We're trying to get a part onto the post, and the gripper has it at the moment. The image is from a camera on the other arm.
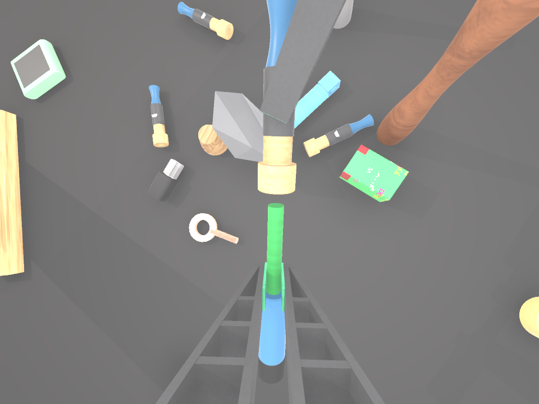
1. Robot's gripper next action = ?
It's lined up and straight, so push it straight on.
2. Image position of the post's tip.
(275, 205)
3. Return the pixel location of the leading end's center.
(276, 189)
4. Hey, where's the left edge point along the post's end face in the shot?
(268, 205)
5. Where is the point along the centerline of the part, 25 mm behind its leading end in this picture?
(278, 116)
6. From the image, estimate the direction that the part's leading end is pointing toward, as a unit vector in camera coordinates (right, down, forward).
[-0.03, 0.95, 0.30]
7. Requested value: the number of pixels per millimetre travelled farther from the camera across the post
0.8
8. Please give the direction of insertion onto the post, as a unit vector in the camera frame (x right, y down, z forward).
[-0.02, 0.95, 0.30]
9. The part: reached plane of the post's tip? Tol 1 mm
No
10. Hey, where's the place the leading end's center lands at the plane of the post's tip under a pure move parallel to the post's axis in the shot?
(275, 205)
